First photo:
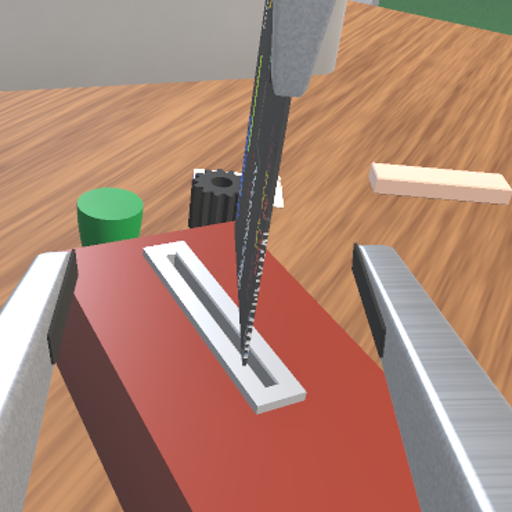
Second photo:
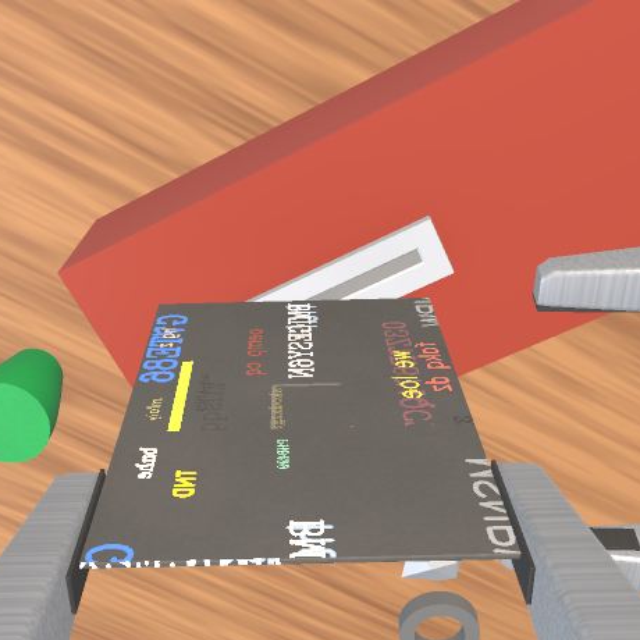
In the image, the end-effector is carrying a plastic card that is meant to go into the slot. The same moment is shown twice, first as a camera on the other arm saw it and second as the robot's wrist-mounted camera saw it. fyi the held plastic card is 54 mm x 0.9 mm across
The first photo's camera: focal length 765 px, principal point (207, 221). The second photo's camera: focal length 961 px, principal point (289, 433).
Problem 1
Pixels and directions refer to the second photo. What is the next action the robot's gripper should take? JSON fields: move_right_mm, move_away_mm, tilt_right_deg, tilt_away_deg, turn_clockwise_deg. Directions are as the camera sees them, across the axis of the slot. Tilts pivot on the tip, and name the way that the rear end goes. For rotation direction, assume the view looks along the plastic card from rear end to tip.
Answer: {"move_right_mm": 0.8, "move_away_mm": 5.2, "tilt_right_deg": -3, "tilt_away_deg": 1, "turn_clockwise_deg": -26}
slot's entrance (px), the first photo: (215, 311)
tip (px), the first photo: (239, 288)
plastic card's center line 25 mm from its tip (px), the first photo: (252, 202)
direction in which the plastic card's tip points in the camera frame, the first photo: [-0.10, 0.83, 0.55]
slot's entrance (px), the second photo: (296, 312)
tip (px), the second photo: (293, 302)
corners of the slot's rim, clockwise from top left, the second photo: (178, 360), (417, 250), (422, 262), (185, 370)
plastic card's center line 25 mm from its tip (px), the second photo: (295, 354)
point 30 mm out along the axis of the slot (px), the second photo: (290, 375)
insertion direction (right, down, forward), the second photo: [0.04, -0.49, 0.87]
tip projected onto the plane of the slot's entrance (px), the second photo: (295, 289)
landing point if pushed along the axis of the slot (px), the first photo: (236, 312)
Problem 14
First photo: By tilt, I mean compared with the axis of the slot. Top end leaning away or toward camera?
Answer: toward
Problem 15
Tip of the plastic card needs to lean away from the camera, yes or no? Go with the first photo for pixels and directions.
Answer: No
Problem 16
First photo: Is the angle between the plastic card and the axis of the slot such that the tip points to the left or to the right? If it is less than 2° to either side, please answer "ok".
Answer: ok
